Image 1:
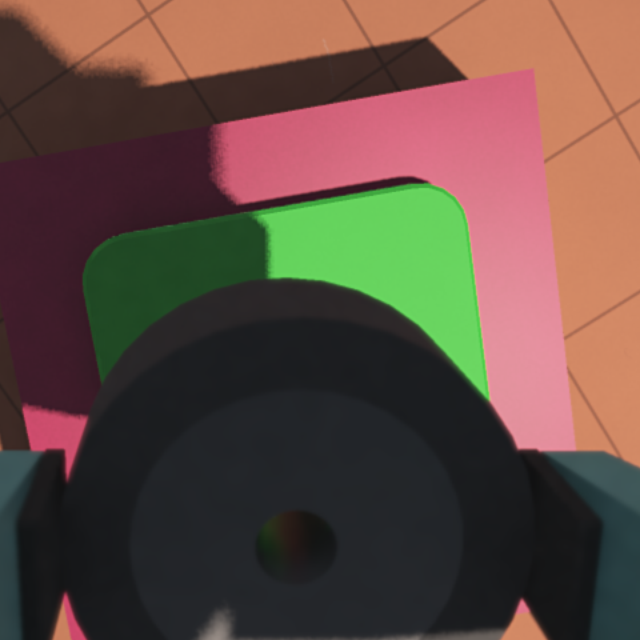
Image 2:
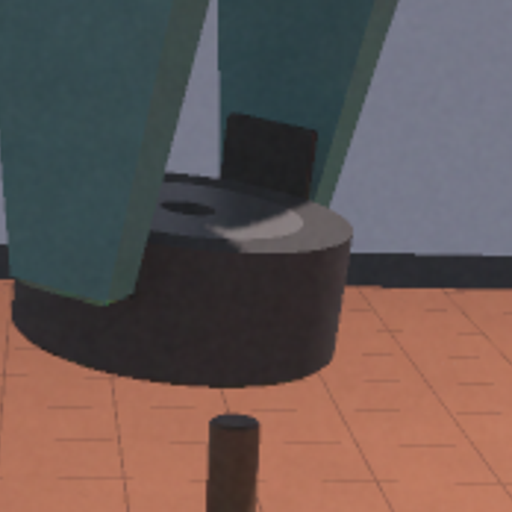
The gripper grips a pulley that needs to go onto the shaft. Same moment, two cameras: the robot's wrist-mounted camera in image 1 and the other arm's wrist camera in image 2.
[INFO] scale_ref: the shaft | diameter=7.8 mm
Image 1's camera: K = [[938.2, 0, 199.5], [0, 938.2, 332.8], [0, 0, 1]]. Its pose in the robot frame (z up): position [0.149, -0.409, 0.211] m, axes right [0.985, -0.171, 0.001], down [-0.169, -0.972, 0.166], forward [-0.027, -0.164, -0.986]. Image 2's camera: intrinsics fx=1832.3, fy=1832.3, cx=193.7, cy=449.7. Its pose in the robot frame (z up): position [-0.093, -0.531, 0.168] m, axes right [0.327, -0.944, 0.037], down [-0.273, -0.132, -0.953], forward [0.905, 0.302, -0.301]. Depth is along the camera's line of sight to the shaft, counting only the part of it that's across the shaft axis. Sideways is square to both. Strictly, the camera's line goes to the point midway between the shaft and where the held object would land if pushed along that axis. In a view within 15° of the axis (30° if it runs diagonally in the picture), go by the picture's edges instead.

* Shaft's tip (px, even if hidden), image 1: [339, 482]
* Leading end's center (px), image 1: [280, 471]
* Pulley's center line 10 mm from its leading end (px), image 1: [287, 507]
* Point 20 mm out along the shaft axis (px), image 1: [365, 538]
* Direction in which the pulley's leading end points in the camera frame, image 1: [0.00, -0.26, 0.97]
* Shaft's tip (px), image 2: [235, 419]
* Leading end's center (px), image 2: [172, 335]
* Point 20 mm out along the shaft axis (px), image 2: [240, 290]
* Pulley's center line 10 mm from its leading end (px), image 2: [180, 269]
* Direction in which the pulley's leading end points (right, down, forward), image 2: [-0.12, 0.93, 0.34]
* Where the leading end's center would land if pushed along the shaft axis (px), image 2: [169, 427]
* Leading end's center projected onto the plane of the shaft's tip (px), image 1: [271, 438]
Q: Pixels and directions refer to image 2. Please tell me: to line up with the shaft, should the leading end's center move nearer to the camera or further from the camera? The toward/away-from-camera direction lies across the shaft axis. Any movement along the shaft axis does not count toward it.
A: Further
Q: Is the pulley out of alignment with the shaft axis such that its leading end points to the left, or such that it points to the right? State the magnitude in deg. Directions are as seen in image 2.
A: Left, 5°
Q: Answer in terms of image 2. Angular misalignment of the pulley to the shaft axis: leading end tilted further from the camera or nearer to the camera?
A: Further
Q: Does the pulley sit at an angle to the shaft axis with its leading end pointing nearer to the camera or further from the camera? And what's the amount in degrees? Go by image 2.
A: Further, 3°
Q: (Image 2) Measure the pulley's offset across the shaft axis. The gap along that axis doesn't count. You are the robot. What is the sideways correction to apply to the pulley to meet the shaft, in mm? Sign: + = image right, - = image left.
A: +9.7 mm
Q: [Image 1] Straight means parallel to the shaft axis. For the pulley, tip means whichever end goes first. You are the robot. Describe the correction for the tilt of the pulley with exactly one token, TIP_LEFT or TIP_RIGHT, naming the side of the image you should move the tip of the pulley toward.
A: TIP_LEFT
